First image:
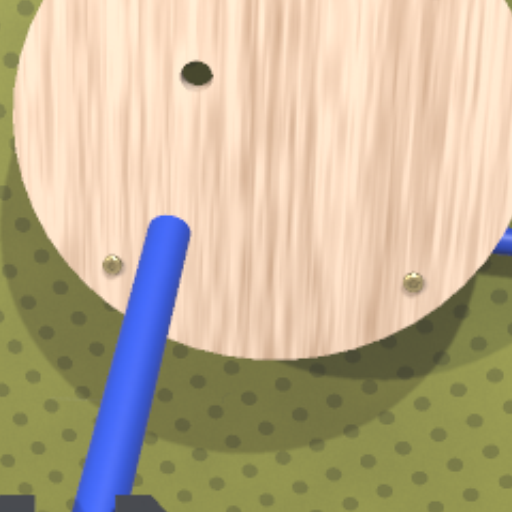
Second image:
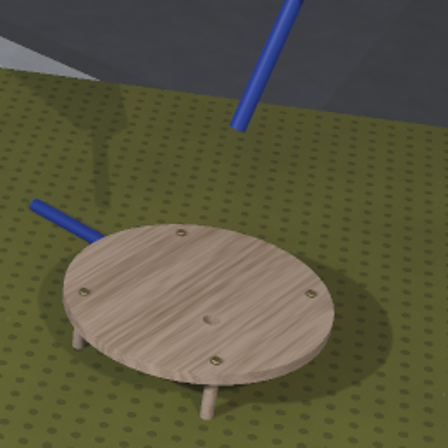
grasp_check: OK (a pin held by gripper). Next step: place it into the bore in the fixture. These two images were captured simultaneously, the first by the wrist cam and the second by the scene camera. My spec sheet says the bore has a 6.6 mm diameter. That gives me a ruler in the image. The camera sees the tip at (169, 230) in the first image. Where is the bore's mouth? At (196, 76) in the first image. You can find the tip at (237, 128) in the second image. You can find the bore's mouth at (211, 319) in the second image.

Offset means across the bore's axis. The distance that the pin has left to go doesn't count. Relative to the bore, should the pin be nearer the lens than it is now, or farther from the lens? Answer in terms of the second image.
Farther

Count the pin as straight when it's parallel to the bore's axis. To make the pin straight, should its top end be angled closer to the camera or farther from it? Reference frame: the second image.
It should be angled closer to the camera.

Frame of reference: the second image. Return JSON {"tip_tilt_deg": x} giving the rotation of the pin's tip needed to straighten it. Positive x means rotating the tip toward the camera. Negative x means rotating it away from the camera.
{"tip_tilt_deg": -15}

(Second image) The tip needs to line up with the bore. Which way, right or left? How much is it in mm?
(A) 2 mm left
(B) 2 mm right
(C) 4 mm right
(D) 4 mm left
B

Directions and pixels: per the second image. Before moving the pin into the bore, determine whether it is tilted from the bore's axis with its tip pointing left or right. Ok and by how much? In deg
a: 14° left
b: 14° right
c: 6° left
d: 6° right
a

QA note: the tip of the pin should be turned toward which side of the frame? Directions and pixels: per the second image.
Right

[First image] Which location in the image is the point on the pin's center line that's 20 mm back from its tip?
(143, 335)

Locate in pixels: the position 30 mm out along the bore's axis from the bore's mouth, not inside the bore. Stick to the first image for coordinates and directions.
(185, 124)

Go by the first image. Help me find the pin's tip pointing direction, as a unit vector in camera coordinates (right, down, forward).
[0.23, -0.61, 0.76]

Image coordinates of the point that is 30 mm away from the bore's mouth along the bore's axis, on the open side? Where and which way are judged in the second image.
(222, 253)

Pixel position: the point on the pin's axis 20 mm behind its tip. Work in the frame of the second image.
(261, 74)

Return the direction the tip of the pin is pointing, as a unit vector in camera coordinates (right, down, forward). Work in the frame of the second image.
[-0.31, 0.85, 0.41]

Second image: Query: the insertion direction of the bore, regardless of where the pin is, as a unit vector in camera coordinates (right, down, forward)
[-0.01, 0.80, 0.60]

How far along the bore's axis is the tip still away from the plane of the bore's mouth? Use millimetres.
82 mm

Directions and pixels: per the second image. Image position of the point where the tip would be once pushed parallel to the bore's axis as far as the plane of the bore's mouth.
(205, 320)

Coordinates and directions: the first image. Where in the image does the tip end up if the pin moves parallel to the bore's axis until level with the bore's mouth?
(203, 67)
